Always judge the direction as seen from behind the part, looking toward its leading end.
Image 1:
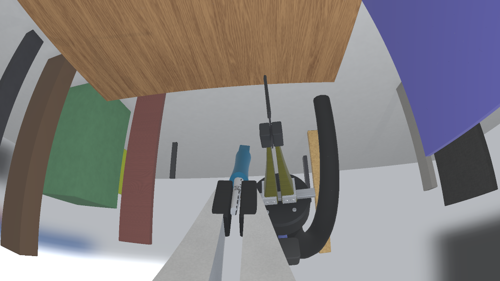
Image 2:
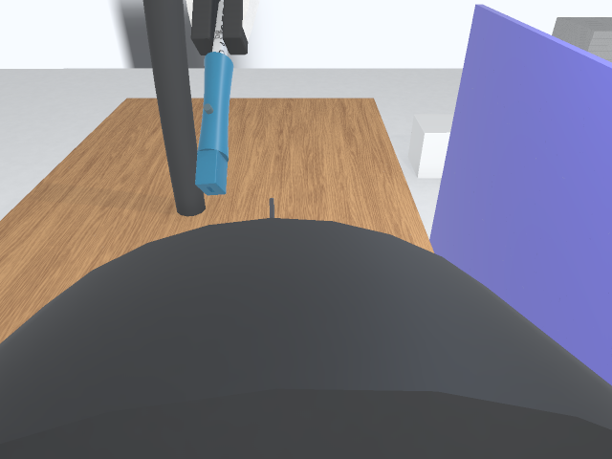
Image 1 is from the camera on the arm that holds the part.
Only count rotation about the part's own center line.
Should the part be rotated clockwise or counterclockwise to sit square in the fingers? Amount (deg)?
Counterclockwise, 6 degrees
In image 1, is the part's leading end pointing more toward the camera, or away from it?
Away
